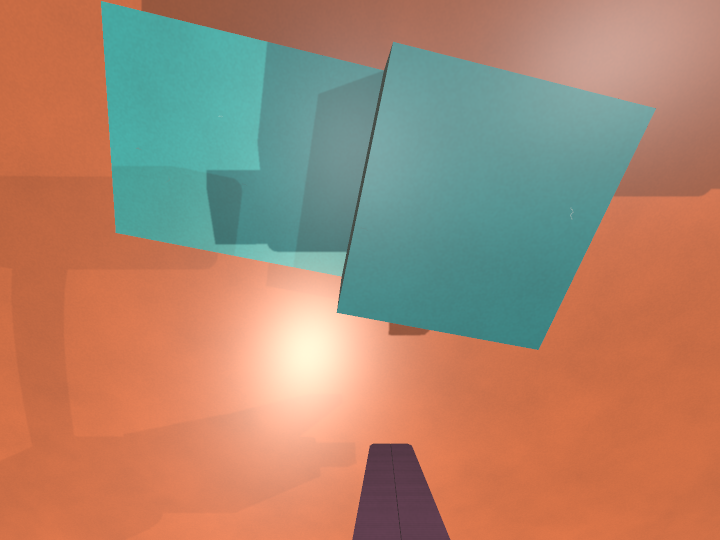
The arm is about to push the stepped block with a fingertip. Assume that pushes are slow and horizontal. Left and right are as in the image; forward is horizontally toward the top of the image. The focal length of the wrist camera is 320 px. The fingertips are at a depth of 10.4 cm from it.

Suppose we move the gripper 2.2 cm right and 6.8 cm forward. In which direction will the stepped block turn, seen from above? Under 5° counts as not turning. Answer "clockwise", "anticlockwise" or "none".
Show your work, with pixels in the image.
The push goes from (390, 447) to (487, 245).
In the image, it goes mostly up.
The center of mass is at (376, 187). Projected to the push's height, it's at (380, 196).
The push's line passes right of the center of mass.
Pushing up, right of the center of mass, turns it counterclockwise.
Answer: anticlockwise
